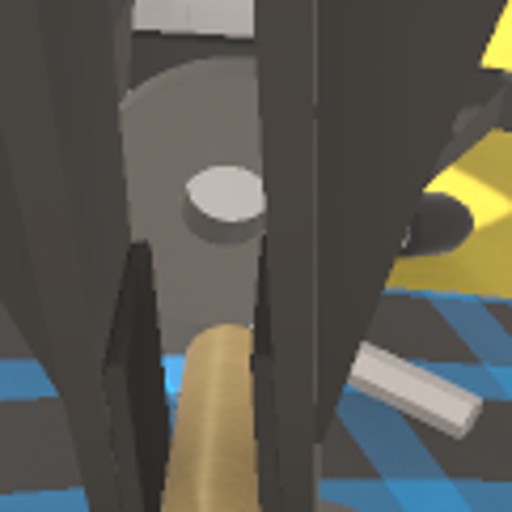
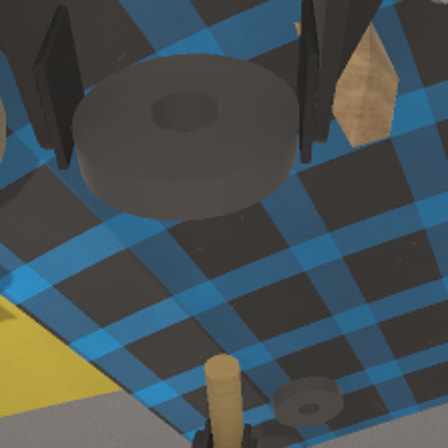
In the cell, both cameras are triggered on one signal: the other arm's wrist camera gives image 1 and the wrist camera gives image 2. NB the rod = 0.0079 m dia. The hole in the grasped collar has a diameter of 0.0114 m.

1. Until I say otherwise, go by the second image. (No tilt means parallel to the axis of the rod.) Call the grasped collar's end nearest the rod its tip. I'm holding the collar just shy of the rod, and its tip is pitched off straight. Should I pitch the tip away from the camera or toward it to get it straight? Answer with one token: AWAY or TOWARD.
TOWARD

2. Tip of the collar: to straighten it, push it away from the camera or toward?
Toward
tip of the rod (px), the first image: (227, 362)
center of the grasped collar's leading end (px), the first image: (226, 206)
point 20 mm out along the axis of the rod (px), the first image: (234, 297)
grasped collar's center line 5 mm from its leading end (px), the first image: (229, 192)
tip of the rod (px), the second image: (221, 367)
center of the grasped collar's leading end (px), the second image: (188, 149)
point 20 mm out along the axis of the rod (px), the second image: (215, 302)
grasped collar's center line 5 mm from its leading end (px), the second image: (186, 126)
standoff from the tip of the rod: 57.0 mm
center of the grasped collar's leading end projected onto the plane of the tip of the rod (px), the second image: (212, 367)
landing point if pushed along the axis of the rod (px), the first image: (203, 361)
